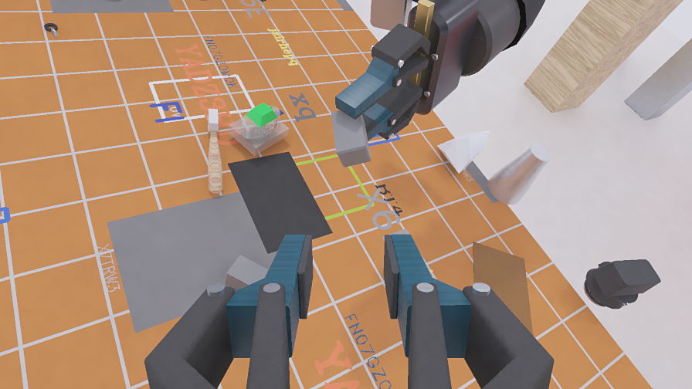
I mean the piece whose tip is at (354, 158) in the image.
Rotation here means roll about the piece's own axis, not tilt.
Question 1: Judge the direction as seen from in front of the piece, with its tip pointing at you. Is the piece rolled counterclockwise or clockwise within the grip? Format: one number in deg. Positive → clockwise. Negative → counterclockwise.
-14.7
